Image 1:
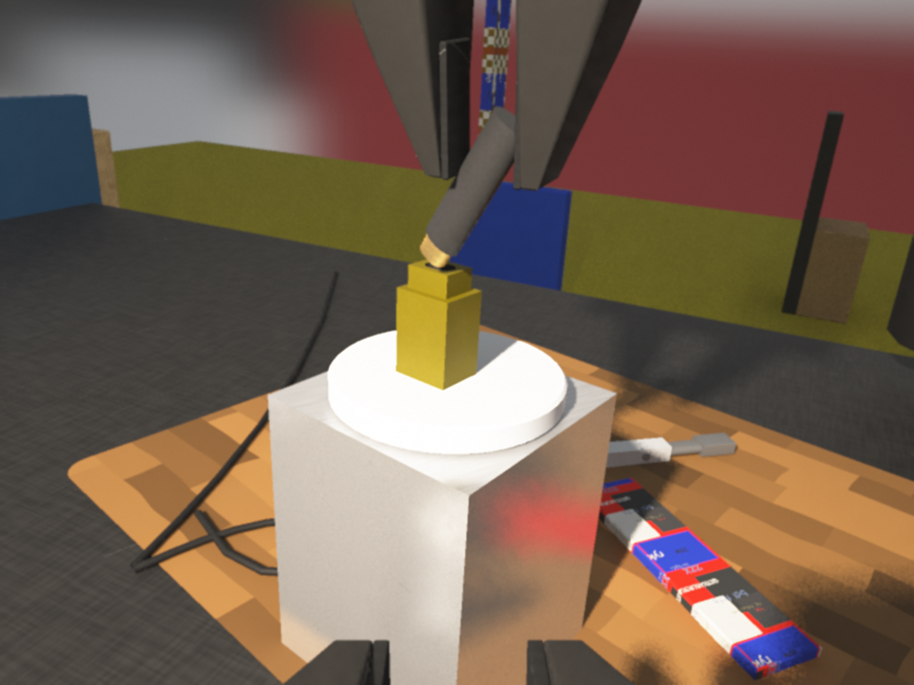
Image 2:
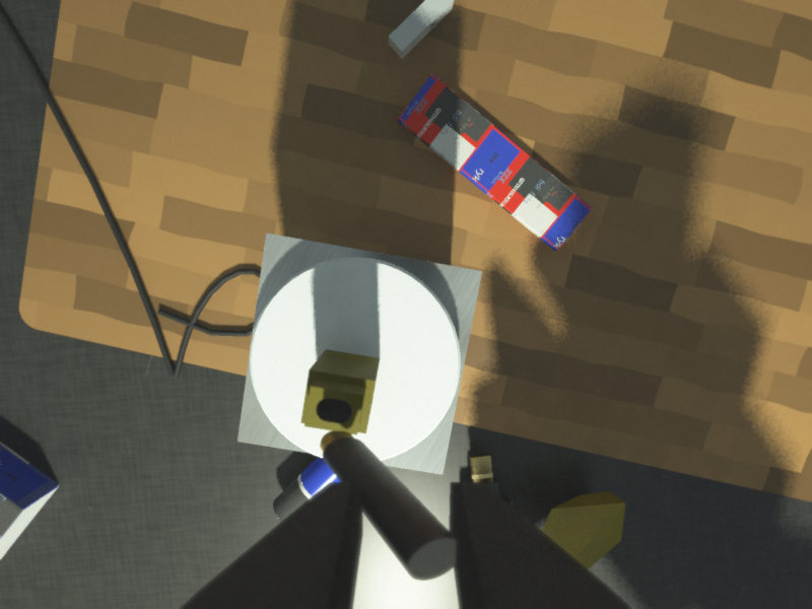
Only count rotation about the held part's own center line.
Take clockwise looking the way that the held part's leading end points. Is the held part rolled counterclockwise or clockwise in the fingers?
clockwise
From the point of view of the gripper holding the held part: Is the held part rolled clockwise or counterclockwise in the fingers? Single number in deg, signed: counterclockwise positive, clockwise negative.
-17
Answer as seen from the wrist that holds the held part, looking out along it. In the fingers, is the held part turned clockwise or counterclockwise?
clockwise
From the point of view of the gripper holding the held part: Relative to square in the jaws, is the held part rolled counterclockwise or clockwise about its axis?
clockwise
